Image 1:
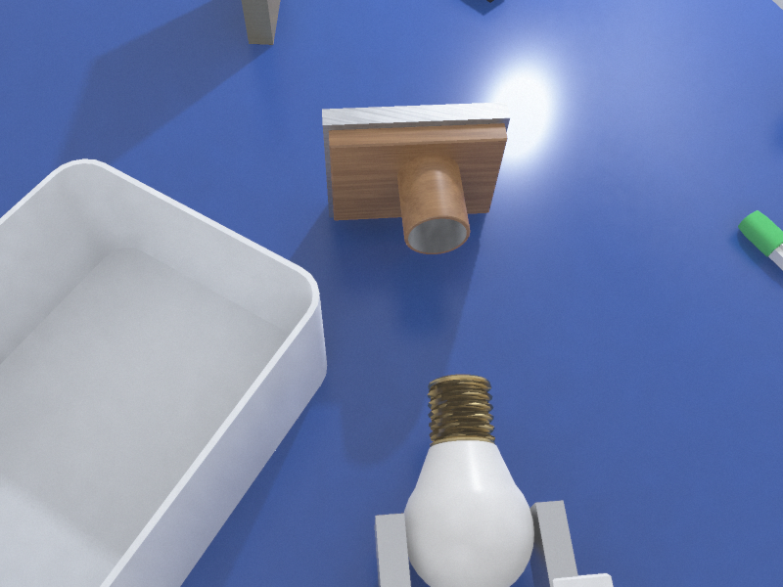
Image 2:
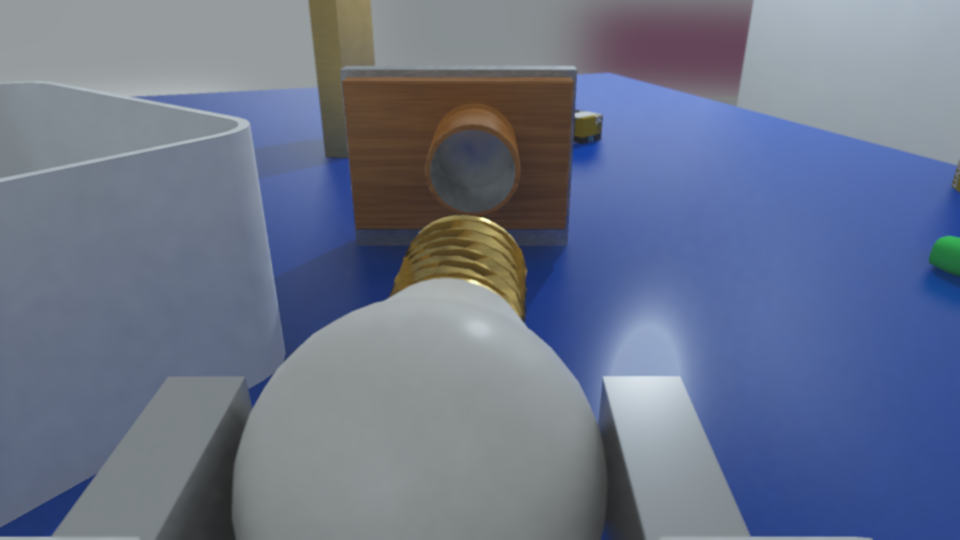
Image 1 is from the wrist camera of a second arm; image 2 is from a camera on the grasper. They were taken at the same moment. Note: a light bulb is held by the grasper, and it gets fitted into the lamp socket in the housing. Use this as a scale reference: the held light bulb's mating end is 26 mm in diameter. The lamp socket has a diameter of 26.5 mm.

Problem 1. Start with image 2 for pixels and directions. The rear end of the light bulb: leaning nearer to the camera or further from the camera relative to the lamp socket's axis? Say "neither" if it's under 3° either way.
Further

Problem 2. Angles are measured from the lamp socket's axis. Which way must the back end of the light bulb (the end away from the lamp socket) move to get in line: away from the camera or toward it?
Toward it

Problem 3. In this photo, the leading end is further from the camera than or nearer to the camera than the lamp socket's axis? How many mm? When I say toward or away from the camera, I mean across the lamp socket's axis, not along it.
Nearer, 0.1 mm

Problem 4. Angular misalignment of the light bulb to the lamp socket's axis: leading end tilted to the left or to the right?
Right

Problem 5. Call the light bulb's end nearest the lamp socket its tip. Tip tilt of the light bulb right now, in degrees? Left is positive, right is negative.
-3.4°

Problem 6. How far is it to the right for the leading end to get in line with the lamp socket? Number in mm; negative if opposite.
0.0
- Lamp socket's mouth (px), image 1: (437, 236)
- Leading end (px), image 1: (458, 383)
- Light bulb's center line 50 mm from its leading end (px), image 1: (466, 513)
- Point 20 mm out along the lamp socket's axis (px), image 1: (442, 273)
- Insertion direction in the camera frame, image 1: [-0.09, -0.86, 0.51]
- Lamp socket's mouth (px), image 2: (472, 172)
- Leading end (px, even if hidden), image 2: (465, 268)
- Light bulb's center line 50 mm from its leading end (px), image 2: (431, 444)
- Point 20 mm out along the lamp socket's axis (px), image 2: (471, 192)
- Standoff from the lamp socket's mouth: 72.1 mm
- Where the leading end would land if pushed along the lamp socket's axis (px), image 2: (472, 172)
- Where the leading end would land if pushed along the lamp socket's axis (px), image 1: (437, 236)
